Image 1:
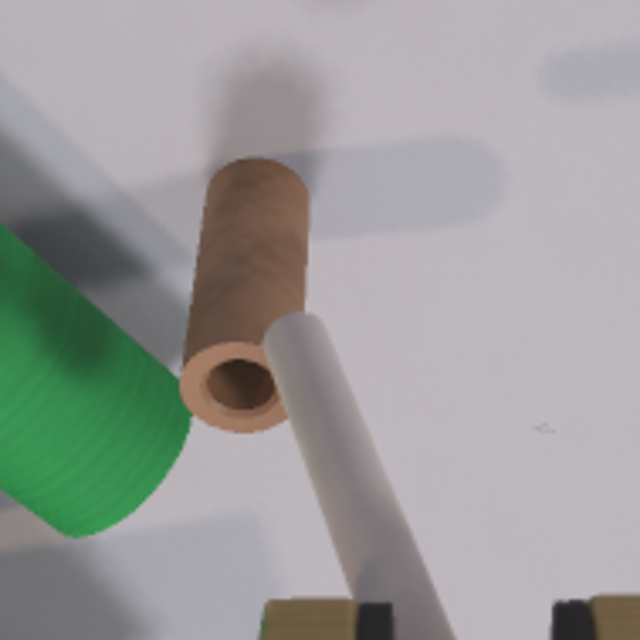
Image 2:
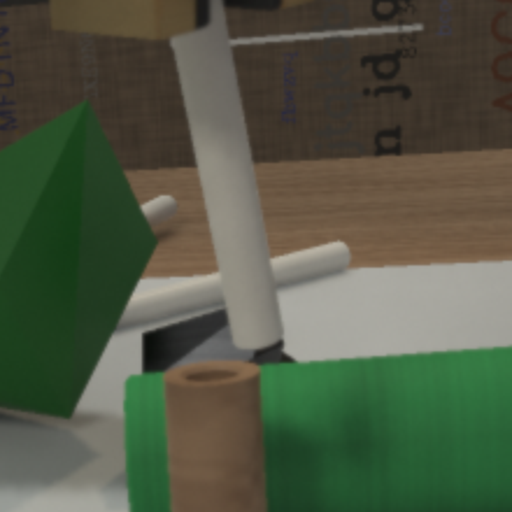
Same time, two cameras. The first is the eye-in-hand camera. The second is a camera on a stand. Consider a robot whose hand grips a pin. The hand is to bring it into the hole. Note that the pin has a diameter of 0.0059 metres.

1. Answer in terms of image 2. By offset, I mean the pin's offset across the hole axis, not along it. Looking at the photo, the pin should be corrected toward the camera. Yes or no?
No
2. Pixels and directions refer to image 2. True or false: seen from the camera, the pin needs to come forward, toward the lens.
False
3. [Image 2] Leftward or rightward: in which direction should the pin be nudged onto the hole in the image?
Leftward
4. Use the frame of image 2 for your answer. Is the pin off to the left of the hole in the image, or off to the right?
It's off to the right.
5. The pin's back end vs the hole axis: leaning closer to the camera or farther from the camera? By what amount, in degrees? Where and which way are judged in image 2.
closer, 13°
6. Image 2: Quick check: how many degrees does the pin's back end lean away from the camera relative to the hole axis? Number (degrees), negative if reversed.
-13
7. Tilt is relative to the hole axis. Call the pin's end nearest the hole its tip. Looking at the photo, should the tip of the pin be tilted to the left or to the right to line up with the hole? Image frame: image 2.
To the left.
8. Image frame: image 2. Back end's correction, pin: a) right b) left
a
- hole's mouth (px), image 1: [240, 389]
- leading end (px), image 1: [295, 339]
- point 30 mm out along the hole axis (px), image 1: [217, 632]
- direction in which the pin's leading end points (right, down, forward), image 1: [-0.27, -0.67, 0.69]
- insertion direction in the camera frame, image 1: [0.00, -0.72, 0.69]
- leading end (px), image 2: [258, 336]
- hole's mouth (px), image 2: [211, 372]
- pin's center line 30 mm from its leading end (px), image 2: [211, 93]
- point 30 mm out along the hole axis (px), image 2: [198, 124]
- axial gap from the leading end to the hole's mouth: 7 mm
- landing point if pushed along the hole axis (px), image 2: [261, 395]
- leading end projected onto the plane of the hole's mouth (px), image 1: [298, 290]
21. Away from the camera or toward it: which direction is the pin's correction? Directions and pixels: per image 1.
Away from the camera.
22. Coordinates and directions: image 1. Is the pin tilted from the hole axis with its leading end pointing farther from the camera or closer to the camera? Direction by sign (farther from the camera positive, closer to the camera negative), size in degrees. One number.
4
